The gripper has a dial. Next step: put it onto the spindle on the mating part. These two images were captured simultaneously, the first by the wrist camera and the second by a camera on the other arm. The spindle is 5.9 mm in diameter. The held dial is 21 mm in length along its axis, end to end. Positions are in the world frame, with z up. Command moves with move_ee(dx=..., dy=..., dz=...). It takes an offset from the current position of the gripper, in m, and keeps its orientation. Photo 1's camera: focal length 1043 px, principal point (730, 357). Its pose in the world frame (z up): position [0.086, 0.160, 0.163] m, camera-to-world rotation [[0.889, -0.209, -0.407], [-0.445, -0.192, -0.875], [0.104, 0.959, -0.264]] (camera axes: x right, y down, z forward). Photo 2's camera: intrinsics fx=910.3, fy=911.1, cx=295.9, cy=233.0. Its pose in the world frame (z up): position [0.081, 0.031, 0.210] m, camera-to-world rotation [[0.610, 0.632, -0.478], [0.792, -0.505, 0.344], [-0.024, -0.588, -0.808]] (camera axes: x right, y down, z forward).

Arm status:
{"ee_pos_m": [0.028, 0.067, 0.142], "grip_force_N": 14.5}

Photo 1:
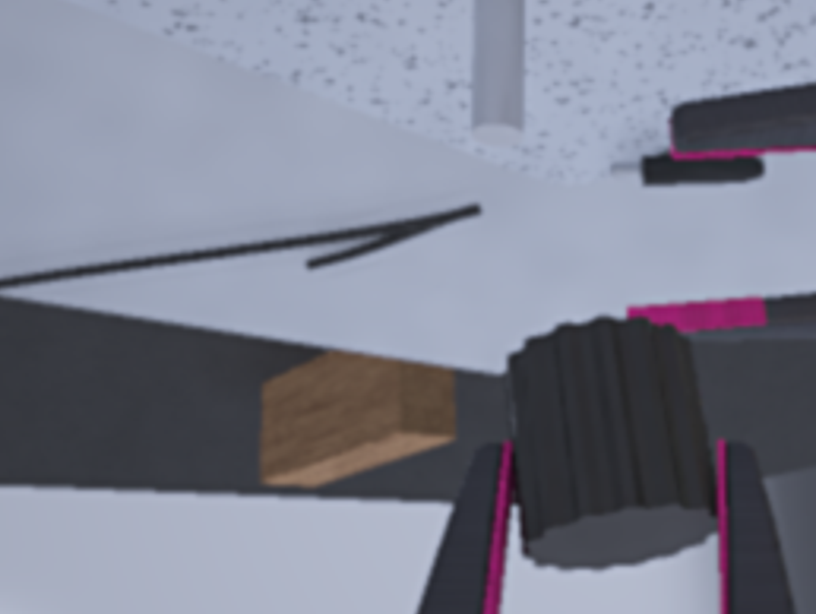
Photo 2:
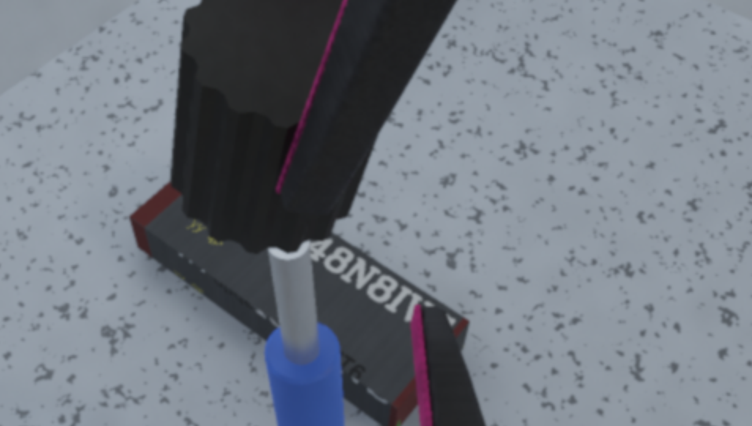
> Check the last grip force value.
14.5 N
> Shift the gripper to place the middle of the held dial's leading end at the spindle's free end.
move_ee(dx=-0.007, dy=0.007, dz=-0.027)
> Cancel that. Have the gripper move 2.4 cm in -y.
move_ee(dx=0.000, dy=-0.024, dz=0.000)
